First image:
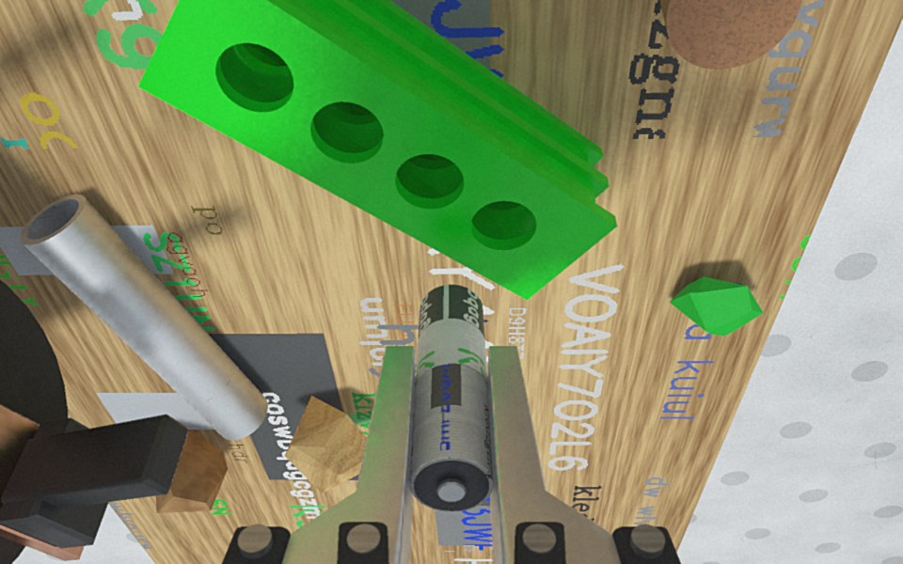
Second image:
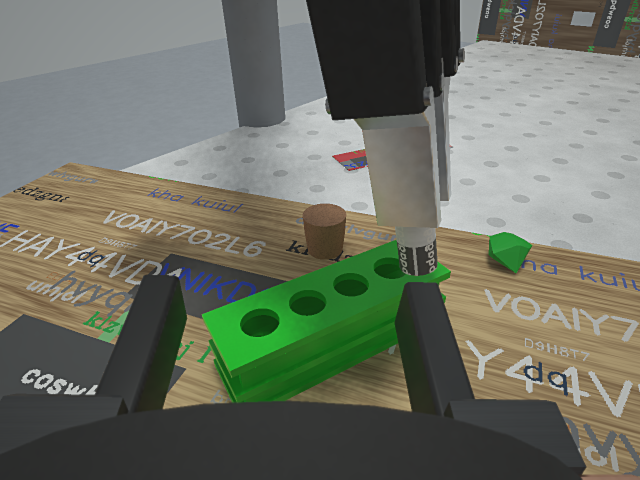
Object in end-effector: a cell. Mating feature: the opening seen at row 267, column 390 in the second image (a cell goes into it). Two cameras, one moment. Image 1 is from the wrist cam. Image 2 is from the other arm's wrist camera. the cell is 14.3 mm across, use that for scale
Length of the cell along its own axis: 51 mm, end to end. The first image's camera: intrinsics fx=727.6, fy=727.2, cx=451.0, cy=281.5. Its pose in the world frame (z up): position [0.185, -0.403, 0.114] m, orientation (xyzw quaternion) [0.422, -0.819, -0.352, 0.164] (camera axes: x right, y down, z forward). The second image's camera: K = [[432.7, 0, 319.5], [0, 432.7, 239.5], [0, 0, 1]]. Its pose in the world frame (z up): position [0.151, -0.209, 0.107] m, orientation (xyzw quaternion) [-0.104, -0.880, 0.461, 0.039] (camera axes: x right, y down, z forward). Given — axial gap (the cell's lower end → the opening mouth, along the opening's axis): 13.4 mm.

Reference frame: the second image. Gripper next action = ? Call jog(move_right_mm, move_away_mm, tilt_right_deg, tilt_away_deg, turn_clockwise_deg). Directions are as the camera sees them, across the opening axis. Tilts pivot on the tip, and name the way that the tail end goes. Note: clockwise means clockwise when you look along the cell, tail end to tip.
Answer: jog(-11.0, 13.7, 10, -4, 0)
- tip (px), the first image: (451, 309)
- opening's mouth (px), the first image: (503, 226)
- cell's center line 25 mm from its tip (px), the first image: (451, 385)
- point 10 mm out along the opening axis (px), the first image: (504, 257)
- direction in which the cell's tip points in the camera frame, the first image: [0.00, -0.57, 0.82]
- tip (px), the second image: (418, 265)
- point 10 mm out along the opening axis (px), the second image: (392, 249)
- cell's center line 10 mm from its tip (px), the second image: (416, 243)
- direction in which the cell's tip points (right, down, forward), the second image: [0.19, 0.86, 0.48]
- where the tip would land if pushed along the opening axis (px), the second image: (415, 292)
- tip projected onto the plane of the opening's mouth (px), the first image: (453, 267)
